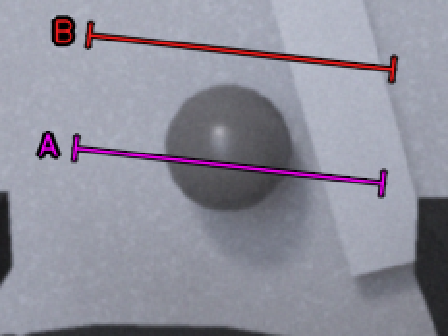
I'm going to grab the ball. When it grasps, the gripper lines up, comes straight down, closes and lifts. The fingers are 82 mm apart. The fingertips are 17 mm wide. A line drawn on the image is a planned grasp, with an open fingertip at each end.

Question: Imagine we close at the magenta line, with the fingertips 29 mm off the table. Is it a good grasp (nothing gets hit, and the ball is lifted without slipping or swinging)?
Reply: No.
